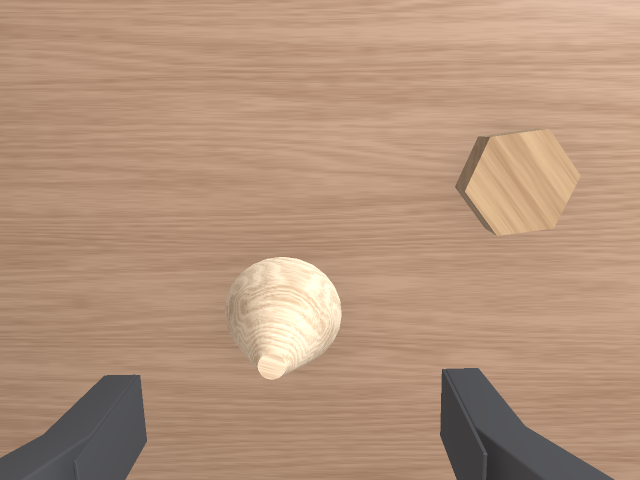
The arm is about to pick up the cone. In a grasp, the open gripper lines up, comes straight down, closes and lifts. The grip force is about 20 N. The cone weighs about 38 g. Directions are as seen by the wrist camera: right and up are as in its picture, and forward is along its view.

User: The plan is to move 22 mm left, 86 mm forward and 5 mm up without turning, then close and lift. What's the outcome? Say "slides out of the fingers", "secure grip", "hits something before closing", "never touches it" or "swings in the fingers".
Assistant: secure grip

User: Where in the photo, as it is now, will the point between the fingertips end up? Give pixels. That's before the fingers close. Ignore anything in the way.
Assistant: (251, 331)

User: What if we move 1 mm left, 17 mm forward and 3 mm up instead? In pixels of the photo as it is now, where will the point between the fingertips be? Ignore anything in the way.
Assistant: (292, 377)

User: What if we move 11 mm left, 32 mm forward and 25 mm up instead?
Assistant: (264, 298)

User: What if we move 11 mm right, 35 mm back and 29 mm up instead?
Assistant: (337, 314)

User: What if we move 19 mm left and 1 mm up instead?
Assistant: (220, 403)

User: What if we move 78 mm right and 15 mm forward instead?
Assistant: (561, 389)

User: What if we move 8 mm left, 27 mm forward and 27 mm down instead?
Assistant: (270, 463)
